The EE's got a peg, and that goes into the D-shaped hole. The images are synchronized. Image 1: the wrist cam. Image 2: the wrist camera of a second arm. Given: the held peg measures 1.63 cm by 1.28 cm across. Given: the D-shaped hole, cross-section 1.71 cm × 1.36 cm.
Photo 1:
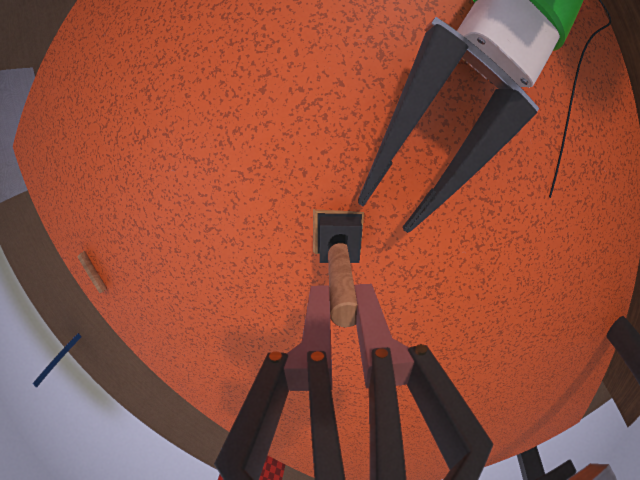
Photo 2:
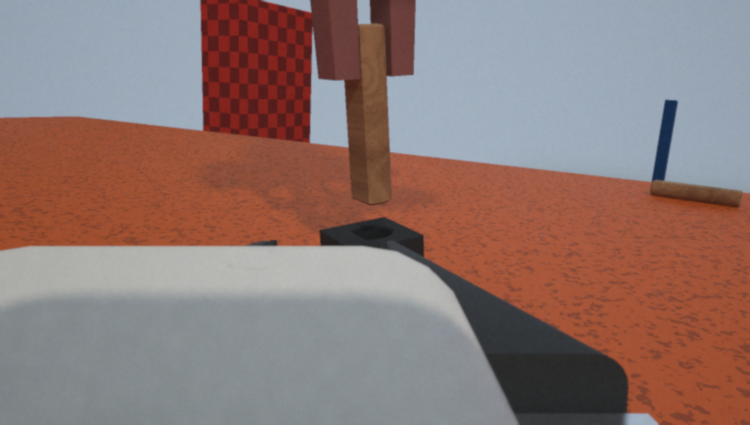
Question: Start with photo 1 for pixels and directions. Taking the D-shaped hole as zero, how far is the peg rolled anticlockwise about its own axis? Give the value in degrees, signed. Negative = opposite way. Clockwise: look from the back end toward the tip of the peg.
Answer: 3
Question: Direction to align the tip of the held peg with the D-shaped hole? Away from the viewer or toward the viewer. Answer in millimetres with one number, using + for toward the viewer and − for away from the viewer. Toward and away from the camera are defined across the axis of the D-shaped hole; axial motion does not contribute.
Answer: -0.2
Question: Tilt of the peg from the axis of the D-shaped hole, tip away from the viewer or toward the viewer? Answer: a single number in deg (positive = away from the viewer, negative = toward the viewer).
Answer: 0
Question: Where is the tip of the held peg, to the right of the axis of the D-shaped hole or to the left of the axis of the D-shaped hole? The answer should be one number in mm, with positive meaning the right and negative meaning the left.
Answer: -1.1
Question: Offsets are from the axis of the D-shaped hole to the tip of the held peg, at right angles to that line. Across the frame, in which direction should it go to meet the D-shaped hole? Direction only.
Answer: right
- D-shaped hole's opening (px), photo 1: [340, 245]
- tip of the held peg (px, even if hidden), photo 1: [340, 253]
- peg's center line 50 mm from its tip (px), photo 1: [345, 299]
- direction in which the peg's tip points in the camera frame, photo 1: [0.00, -0.42, 0.91]
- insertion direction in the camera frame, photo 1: [0.00, -0.42, 0.91]
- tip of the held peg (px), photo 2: [370, 200]
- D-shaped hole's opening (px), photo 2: [369, 231]
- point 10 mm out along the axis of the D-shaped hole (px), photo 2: [368, 207]
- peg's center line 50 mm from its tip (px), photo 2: [363, 65]
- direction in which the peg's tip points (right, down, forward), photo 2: [0.05, 0.96, 0.27]
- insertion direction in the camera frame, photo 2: [0.05, 0.96, 0.27]
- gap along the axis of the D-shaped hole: 12.4 mm
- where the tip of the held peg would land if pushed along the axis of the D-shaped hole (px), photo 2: [372, 231]
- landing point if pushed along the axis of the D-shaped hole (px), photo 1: [339, 245]
